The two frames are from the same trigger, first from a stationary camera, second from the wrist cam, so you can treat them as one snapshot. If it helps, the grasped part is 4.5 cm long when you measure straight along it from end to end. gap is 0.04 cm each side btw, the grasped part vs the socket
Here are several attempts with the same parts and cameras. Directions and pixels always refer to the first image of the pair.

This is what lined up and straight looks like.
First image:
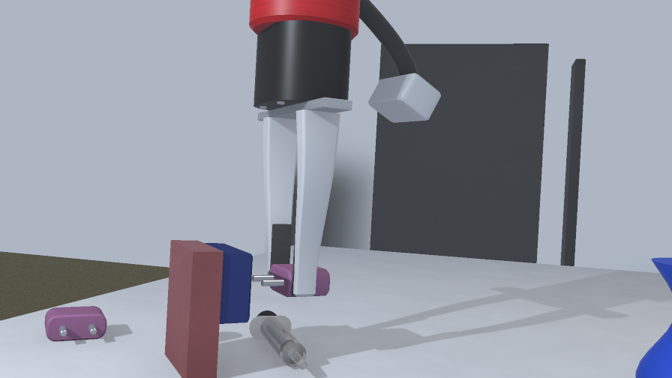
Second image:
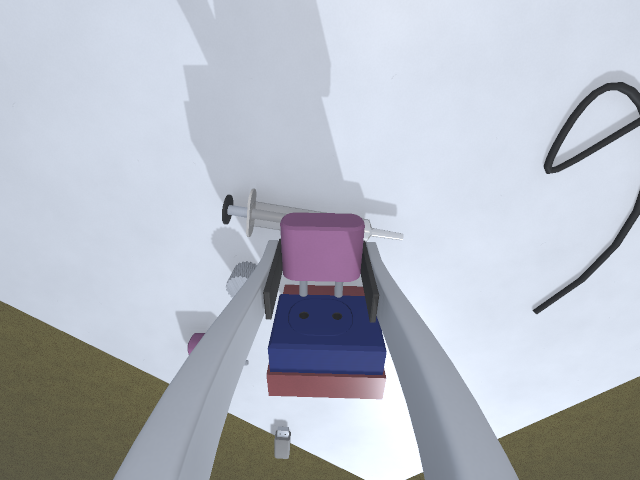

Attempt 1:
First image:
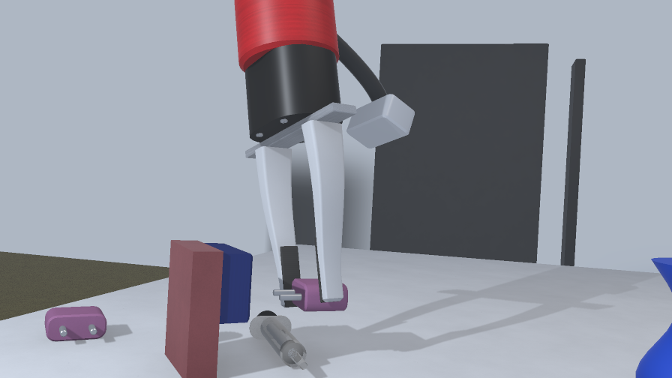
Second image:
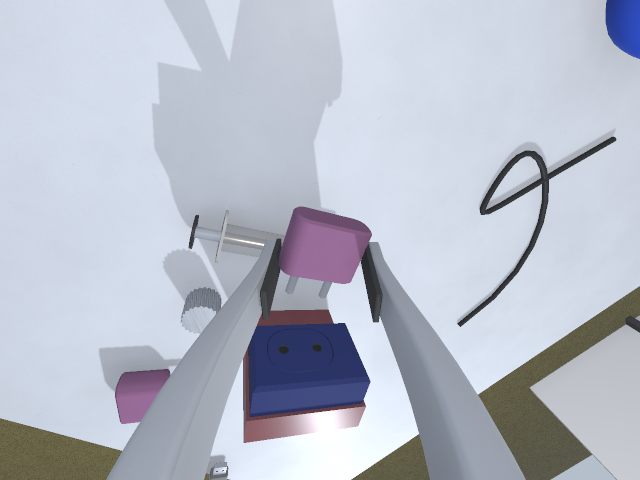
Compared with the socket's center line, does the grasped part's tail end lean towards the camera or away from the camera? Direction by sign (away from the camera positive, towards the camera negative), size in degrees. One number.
-8.2
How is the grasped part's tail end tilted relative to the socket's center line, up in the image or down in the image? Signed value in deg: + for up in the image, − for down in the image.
-1.1
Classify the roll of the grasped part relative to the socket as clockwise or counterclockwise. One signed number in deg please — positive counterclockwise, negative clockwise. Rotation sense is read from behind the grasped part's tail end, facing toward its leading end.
-1.1

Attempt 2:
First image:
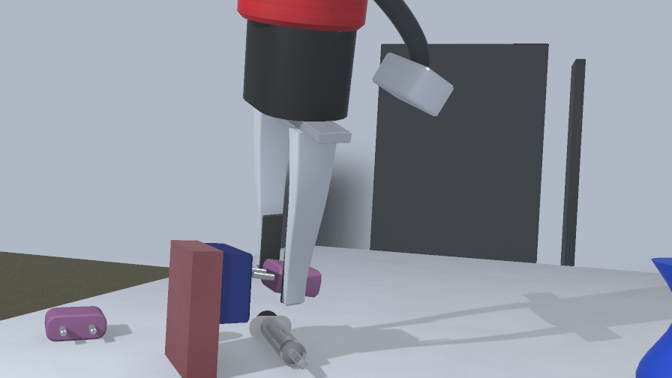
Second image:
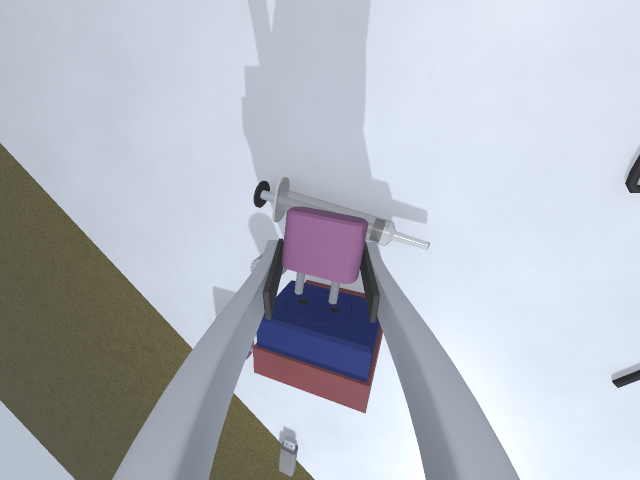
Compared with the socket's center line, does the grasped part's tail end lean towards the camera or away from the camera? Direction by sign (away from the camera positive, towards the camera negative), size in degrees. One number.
-1.3
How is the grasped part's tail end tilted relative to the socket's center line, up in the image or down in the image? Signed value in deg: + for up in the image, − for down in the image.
-8.3
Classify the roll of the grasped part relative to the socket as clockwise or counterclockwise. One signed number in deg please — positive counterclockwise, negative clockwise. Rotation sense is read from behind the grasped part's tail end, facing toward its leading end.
2.0

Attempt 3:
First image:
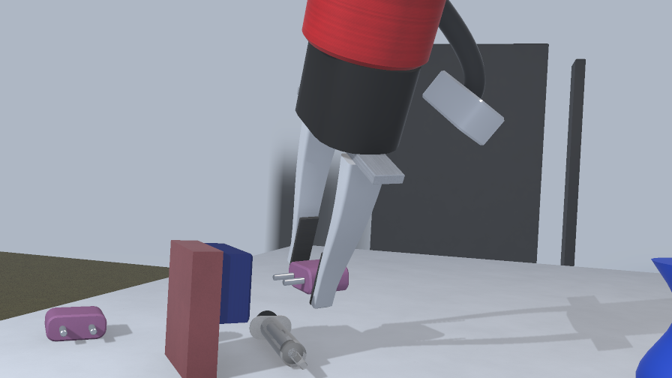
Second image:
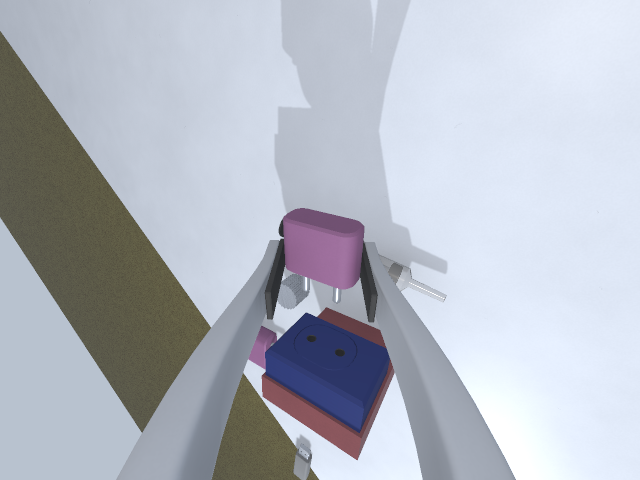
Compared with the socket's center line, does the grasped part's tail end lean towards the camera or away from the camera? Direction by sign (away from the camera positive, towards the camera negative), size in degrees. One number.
-0.7
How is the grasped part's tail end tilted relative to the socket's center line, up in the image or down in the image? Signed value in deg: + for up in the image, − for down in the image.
4.5
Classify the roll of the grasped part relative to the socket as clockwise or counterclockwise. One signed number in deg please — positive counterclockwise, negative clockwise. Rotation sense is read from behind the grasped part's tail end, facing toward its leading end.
1.3

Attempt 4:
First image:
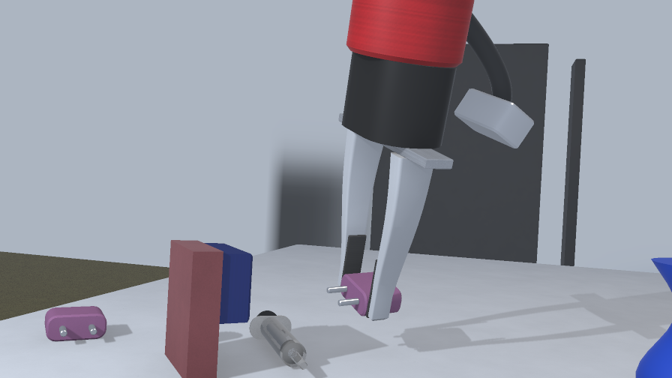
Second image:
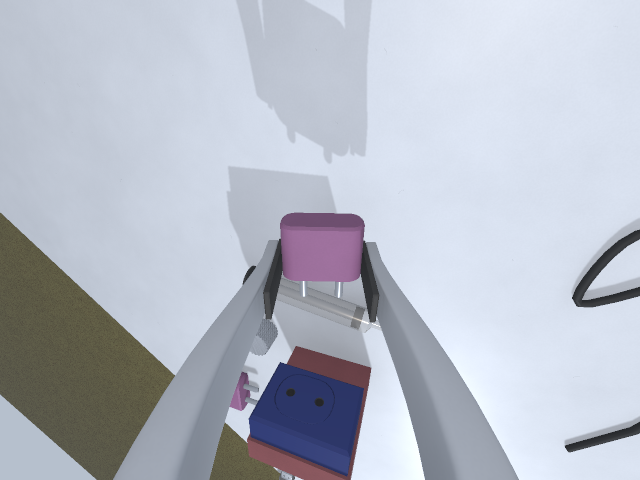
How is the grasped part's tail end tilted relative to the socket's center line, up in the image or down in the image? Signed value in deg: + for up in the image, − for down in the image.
3.1
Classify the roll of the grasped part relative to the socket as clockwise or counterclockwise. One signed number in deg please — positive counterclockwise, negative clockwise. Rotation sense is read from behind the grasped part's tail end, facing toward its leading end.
17.3
